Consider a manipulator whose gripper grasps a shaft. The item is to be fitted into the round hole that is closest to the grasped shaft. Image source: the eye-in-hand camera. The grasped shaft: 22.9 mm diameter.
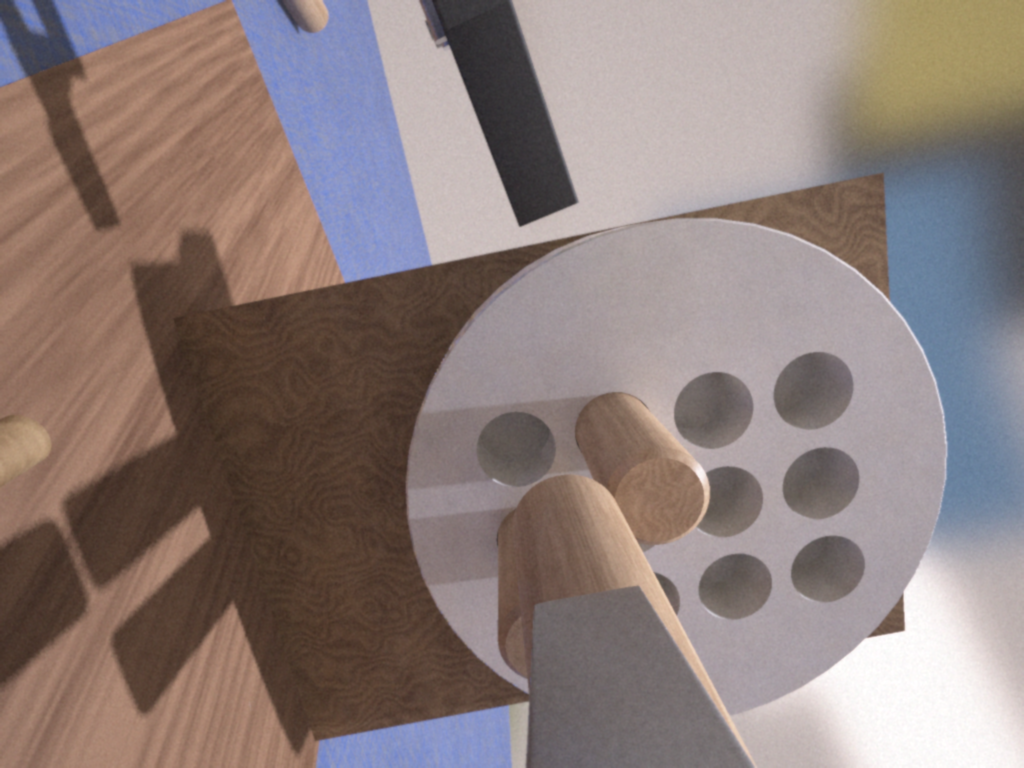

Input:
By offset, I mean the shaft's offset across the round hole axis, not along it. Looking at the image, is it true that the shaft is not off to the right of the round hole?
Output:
No
